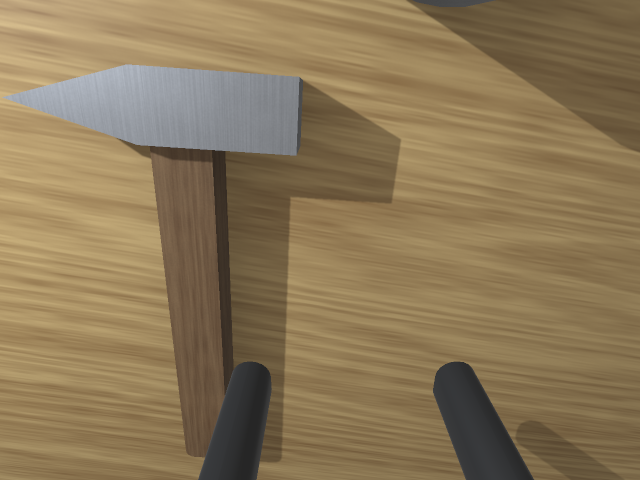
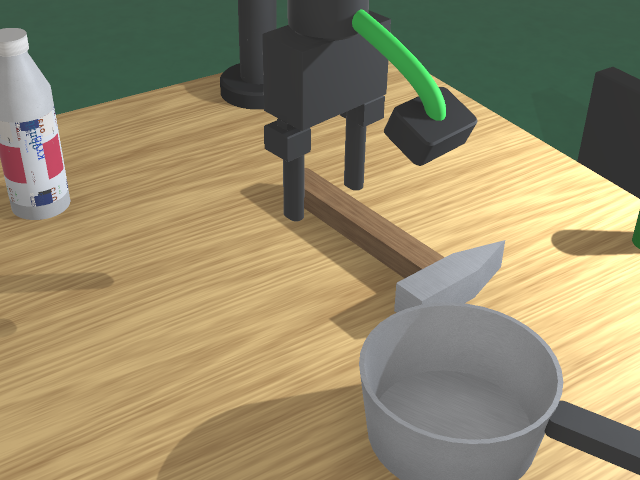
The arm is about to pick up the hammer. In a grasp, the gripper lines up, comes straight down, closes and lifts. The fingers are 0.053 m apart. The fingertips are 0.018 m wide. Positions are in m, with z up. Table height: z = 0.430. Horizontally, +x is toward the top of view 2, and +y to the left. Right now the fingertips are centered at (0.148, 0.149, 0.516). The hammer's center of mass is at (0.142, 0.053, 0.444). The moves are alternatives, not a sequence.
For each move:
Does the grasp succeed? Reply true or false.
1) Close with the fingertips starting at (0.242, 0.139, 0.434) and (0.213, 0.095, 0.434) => false
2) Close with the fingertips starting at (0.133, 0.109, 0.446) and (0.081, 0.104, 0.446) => false
